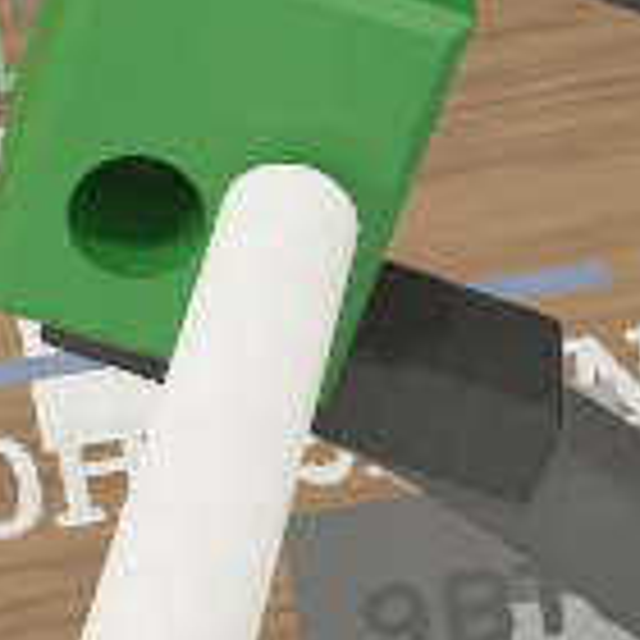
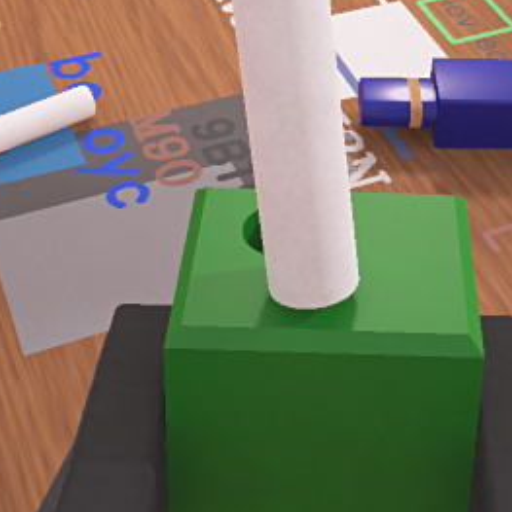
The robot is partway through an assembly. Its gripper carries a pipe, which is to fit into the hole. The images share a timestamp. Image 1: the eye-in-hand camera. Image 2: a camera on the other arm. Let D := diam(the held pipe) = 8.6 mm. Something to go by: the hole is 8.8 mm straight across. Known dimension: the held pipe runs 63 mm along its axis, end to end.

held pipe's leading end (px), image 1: [289, 222]
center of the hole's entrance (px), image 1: [136, 217]
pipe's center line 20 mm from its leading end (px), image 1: [234, 414]
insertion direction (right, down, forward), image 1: [0.05, -0.39, 0.92]
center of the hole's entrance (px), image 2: [285, 229]
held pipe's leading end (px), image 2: [313, 282]
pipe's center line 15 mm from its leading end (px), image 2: [297, 140]
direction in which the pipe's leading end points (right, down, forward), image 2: [0.09, 0.95, 0.31]
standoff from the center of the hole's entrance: 0.9 mm
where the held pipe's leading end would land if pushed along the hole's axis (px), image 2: [313, 290]
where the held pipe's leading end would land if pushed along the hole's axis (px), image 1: [289, 215]
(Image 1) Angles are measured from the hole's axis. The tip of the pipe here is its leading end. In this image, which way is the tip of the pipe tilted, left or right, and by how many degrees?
Right, 9 degrees
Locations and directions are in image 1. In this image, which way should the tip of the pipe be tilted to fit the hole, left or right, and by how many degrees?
Left, 9 degrees
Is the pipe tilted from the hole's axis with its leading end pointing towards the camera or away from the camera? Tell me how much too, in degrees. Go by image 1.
6 degrees towards
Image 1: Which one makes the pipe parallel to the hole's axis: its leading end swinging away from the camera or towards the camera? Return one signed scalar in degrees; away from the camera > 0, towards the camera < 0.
6
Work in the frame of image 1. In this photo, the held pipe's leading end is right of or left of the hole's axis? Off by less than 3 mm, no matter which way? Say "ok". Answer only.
right
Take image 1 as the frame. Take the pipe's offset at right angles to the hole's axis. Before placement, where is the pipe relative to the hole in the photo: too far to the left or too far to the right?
It's too far to the right.
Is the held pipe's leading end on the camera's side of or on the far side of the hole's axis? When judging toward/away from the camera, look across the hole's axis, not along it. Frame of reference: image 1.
camera's side
